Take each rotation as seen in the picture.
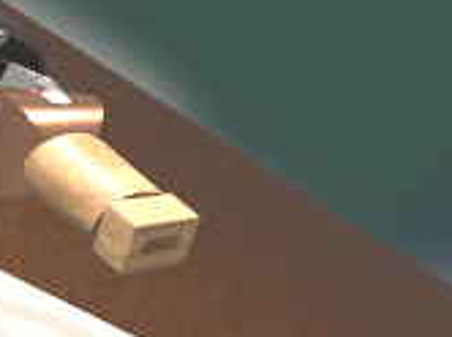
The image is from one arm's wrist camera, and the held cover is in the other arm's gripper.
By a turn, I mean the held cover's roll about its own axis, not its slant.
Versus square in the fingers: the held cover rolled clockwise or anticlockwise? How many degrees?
Anticlockwise, 18 degrees
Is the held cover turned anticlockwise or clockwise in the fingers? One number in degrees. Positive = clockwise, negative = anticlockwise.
-18
